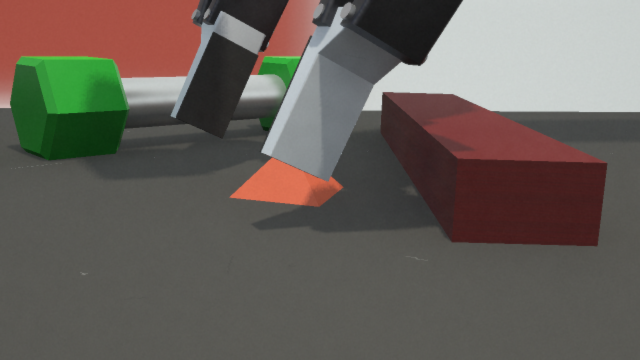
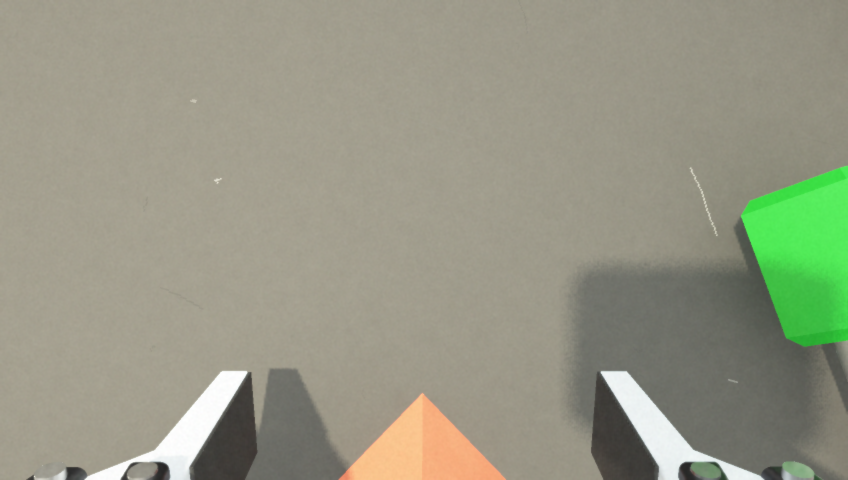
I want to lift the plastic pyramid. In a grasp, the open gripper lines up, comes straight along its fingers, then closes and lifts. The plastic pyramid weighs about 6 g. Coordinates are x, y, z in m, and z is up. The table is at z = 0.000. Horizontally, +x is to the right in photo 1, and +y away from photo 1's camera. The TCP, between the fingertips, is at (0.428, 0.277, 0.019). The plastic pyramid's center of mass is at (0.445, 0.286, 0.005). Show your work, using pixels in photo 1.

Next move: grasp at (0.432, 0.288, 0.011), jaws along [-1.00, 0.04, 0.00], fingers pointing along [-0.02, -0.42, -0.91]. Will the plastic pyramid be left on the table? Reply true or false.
Open fingertips: (144, 156) and (364, 164)
Their height above the table: 0.011 m
Way in: clear.
The fingers overlap it by 0.005 m from their tips.
They meet a corner or a slope.
That's too steep for friction to hold.
Answer: true
